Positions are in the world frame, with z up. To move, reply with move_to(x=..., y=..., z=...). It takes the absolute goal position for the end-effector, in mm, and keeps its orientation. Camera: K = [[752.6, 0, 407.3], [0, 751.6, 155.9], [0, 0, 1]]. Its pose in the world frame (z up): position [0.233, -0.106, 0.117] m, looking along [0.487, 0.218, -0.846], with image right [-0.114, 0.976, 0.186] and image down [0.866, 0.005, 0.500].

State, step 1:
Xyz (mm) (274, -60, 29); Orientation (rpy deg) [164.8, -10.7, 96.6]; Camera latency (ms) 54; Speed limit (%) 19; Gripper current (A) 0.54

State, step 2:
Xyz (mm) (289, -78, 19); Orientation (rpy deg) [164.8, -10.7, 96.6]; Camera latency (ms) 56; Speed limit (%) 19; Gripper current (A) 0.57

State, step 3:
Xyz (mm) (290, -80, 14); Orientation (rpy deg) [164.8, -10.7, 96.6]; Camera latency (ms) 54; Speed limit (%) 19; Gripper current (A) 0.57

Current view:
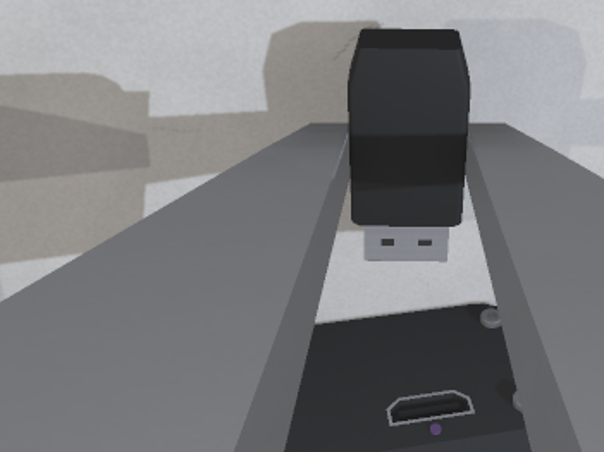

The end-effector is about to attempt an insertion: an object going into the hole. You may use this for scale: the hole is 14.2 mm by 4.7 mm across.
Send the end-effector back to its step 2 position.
move_to(x=289, y=-78, z=19)

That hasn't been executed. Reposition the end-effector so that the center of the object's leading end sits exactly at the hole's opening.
move_to(x=317, y=-74, z=24)
